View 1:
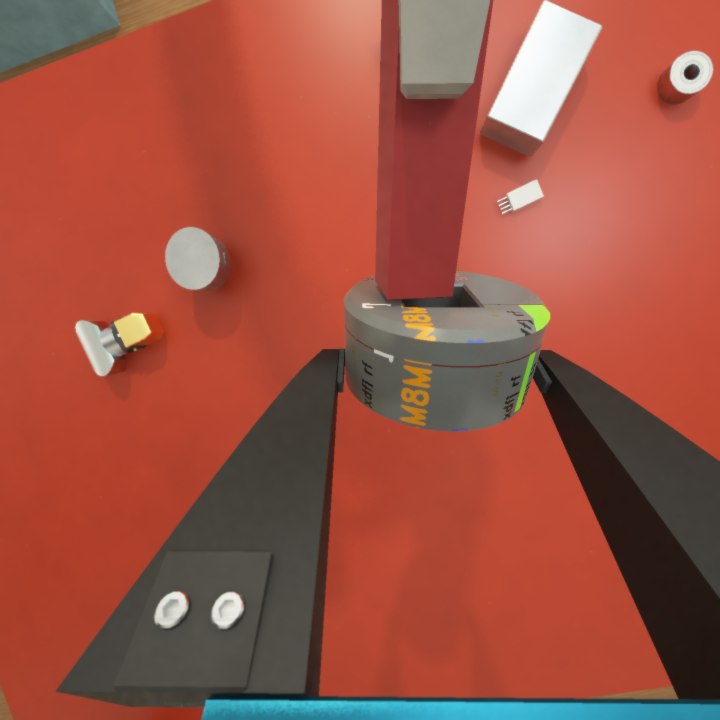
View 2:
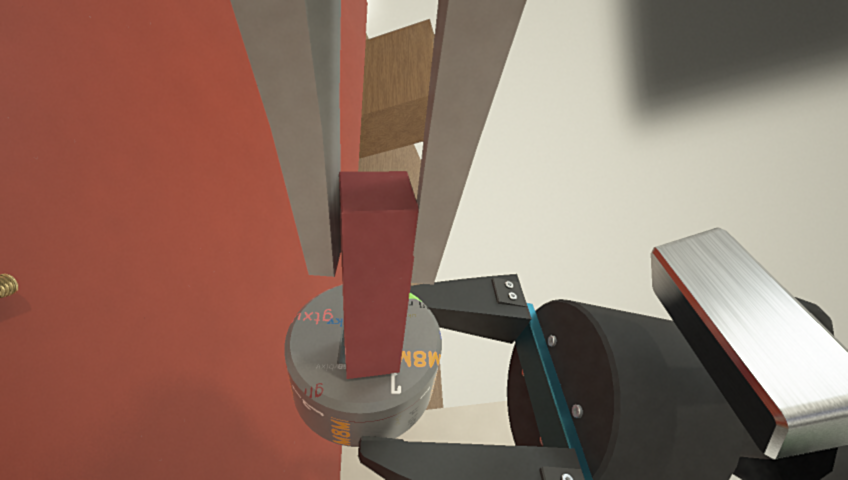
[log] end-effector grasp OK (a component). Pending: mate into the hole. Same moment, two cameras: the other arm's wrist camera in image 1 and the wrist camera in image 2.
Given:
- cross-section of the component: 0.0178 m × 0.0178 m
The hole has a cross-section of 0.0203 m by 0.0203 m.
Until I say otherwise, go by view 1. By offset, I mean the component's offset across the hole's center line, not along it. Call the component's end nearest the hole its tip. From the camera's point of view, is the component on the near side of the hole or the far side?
The near side.

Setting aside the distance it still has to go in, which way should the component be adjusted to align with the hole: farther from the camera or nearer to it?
Farther

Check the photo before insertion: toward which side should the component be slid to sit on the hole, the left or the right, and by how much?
The right, 7.4 mm

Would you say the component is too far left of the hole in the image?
Yes

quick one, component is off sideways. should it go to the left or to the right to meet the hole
to the right
